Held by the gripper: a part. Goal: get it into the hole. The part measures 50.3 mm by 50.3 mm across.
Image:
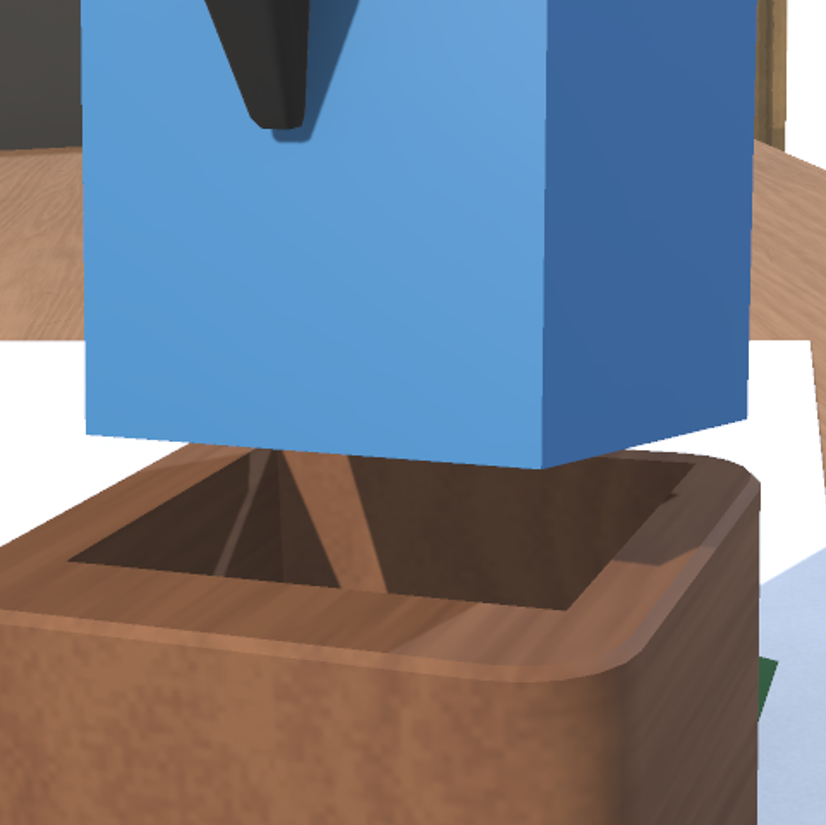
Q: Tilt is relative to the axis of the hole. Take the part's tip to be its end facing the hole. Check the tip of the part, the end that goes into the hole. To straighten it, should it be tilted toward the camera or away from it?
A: Away from it
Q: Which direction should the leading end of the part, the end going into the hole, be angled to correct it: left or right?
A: right
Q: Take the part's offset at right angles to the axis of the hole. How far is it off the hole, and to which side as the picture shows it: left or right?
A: 3.3 mm to the right
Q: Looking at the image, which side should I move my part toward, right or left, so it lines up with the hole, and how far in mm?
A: Left, 3.3 mm
